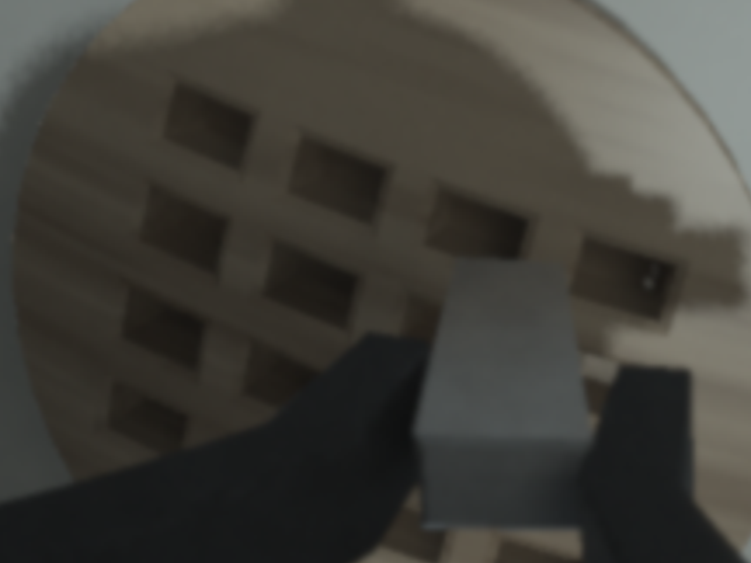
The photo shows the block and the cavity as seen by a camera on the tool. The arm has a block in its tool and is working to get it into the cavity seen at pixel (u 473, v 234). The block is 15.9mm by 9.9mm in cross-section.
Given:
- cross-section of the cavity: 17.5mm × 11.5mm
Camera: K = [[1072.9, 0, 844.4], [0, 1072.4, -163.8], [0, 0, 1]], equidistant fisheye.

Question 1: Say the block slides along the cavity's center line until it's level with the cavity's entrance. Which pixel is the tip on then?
[537, 246]
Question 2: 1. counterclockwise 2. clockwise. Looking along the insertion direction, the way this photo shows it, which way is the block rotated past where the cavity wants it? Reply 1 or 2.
1
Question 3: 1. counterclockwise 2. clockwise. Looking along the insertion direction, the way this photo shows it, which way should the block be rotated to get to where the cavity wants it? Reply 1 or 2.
2
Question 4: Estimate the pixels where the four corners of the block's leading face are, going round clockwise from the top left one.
[462, 261], [558, 265], [558, 318], [462, 314]
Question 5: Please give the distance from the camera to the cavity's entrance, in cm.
19.7 cm
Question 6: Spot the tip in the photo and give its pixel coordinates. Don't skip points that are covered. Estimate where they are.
[510, 290]
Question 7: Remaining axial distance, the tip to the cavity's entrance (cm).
3.16 cm
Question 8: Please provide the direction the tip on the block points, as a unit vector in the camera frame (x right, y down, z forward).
[-0.29, 0.13, 0.95]
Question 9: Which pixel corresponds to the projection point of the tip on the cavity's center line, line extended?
[434, 275]
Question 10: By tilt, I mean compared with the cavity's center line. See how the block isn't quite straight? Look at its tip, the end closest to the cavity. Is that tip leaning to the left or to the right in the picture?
Left
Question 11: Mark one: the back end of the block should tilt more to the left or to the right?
left
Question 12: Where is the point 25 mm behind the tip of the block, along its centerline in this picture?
[508, 344]
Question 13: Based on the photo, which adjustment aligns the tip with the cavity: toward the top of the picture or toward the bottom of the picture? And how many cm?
Up, 0.17 cm
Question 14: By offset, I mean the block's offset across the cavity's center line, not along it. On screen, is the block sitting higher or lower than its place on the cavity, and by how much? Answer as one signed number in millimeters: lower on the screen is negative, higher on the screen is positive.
-1.7 mm
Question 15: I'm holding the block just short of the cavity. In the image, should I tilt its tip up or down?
Down
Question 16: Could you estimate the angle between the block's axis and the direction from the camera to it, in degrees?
16°
